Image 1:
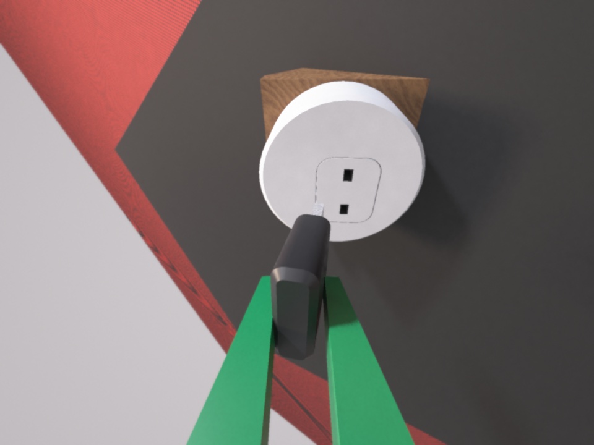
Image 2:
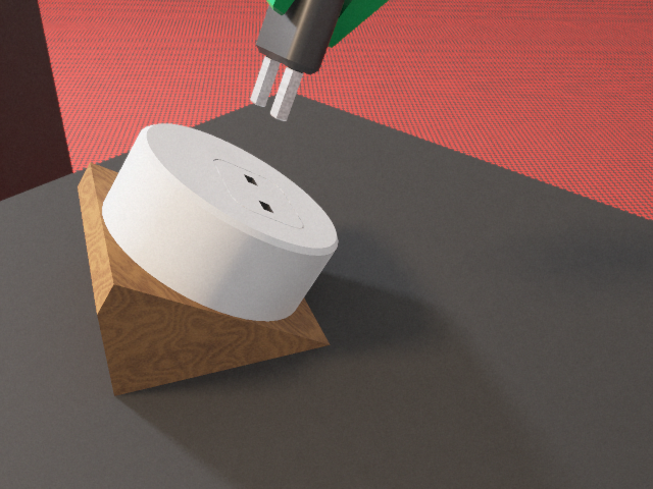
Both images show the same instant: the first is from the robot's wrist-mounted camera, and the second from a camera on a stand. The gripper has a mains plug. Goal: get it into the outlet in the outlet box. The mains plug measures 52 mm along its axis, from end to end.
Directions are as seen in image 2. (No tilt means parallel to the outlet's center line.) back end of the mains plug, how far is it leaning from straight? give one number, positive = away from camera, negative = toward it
+5°
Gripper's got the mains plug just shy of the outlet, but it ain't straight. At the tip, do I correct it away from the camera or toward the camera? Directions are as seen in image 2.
Away
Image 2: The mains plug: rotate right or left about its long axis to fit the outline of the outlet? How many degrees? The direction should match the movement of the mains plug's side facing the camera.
Right, 1°
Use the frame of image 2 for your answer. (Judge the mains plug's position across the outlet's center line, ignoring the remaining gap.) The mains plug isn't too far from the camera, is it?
No, it isn't.
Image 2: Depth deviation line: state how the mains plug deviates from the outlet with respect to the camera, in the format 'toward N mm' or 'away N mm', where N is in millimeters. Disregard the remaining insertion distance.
toward 8.0 mm
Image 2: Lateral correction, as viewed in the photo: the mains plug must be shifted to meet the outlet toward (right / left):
Right
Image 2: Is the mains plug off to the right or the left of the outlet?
It's off to the left.
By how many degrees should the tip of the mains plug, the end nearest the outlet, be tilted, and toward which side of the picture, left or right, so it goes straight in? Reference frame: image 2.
11° to the left
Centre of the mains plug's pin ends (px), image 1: [318, 230]
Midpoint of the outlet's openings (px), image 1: [345, 193]
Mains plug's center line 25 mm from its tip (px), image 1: [308, 264]
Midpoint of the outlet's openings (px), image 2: [258, 193]
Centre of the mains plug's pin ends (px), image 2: [267, 111]
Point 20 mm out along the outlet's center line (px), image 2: [284, 150]
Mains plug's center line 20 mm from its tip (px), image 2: [285, 57]
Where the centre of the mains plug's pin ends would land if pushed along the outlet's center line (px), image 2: [226, 181]
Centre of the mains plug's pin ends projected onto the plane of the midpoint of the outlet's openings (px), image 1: [318, 194]
